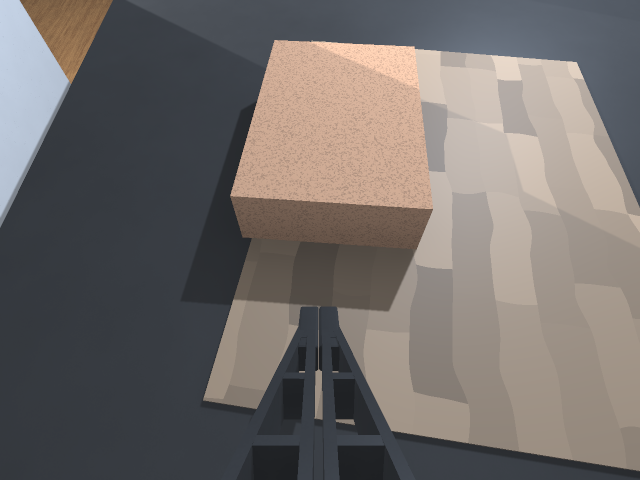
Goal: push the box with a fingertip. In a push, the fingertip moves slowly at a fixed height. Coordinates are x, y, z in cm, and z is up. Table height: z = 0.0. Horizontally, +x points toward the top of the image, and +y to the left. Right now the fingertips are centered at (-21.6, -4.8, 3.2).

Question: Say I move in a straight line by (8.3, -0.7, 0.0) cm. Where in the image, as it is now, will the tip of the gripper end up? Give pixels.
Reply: (330, 190)

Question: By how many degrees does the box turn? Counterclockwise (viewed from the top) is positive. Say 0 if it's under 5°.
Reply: 0
